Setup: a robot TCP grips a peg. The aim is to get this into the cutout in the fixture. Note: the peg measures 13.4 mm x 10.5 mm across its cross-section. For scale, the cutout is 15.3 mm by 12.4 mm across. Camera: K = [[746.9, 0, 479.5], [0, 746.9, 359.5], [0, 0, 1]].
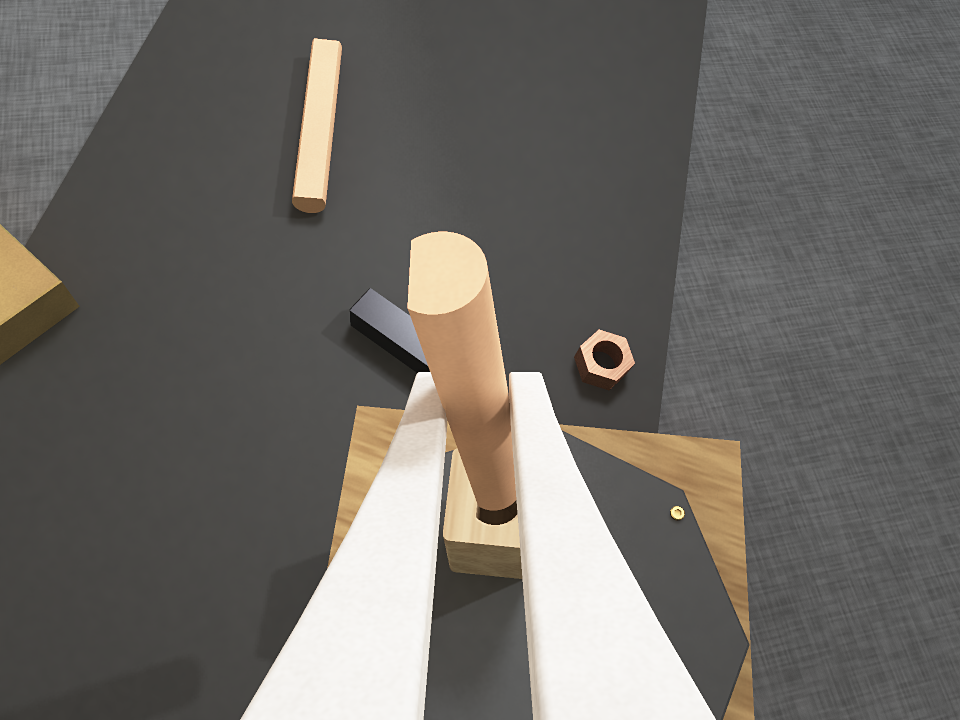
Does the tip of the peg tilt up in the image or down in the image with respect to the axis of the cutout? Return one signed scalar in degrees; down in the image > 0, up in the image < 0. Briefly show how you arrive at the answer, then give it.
Tip at [494, 482]
50 mm back along its center line: [469, 390]
If it were straight, that would be at [498, 402]
The difference has a component of 12.2 px up in the image
At about 5.24 px/mm, that's 12.2 / 5.24 = 2.3 mm
Its rear end leans asin(2.3 / 50) = 3° that way, so its tip points down in the image
Answer: +3
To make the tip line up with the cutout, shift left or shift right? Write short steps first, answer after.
Tip at [494, 482], cutout at [495, 496]
Gap along the axis ≈ 30.3 mm
Pushed straight in, it lands at [492, 514]
Its miss has a component of 2.8 px left
Scale that way ≈ 3.65 px/mm
Offset = 2.8 / 3.65 = 0.8 mm
Answer: right
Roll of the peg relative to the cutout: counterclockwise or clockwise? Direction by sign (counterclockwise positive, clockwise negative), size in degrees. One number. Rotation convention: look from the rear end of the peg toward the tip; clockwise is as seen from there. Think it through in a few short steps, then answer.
Across its tip, its midline runs from [472, 483] to [516, 482]
Matched to the cutout, that would run from [472, 481] to [516, 484]
So it's rolled about 6° counterclockwise
Answer: +6
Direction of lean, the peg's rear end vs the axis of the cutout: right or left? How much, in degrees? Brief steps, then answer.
Tip at [494, 482]
50 mm back along its center line: [469, 390]
If it were straight, that would be at [498, 402]
The difference has a component of 29.3 px left
At about 5.68 px/mm, that's 29.3 / 5.68 = 5.2 mm
Its rear end leans asin(5.2 / 50) = 6° that way, so its tip points right
Answer: left, 6°
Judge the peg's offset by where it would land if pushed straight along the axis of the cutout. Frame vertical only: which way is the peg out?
Toward the bottom
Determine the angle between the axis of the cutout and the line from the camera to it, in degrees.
15°
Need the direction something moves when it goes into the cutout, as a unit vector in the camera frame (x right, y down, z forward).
[0.00, 0.43, 0.90]
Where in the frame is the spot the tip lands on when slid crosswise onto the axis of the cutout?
[497, 463]
